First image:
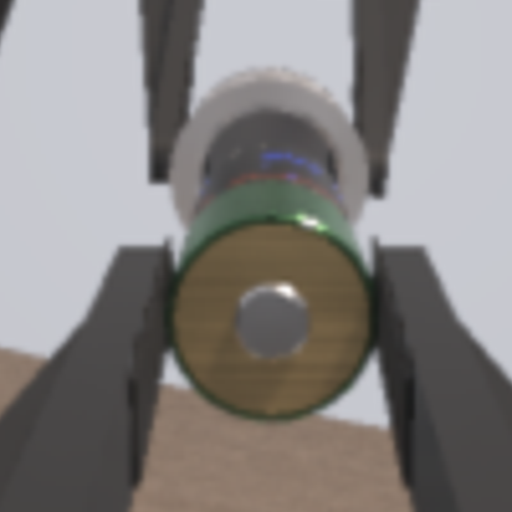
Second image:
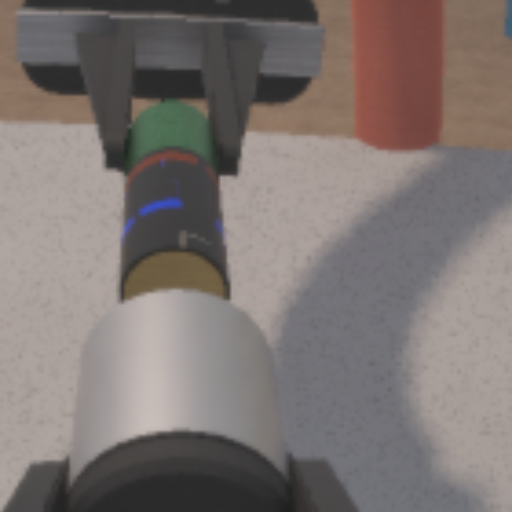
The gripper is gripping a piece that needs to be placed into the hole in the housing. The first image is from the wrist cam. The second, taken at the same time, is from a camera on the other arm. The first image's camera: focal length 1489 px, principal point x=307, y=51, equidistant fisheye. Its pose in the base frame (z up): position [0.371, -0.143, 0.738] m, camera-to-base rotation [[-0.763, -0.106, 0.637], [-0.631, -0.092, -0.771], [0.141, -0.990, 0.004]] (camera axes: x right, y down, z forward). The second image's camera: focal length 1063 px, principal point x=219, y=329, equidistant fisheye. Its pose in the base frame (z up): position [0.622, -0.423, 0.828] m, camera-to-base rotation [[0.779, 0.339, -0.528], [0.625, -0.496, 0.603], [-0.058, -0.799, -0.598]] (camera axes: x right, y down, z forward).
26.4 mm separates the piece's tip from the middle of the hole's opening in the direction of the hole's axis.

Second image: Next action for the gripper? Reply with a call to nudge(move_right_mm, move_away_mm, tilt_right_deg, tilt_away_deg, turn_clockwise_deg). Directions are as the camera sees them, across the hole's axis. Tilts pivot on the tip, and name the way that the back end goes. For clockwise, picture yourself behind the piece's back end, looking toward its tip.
nudge(0.0, -2.0, 0, 0, 0)

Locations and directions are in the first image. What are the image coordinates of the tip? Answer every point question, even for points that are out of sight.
x=269, y=215

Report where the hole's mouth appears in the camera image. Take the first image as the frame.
x=269, y=178

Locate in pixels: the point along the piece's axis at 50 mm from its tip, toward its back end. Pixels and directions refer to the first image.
x=271, y=281

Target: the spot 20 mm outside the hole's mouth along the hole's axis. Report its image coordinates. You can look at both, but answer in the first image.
x=269, y=195

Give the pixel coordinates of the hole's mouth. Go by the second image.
x=176, y=371

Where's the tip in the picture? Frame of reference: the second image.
x=174, y=295

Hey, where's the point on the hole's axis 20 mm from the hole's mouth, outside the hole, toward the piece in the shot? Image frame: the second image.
x=174, y=305

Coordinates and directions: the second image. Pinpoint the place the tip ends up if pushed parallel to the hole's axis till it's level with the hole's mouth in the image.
x=176, y=381

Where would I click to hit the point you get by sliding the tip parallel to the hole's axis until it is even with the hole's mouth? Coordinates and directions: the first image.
x=268, y=191

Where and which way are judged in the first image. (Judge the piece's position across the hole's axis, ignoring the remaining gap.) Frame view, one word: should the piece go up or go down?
up

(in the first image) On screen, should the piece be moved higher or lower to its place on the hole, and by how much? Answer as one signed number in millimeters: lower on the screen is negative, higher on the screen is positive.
+2 mm
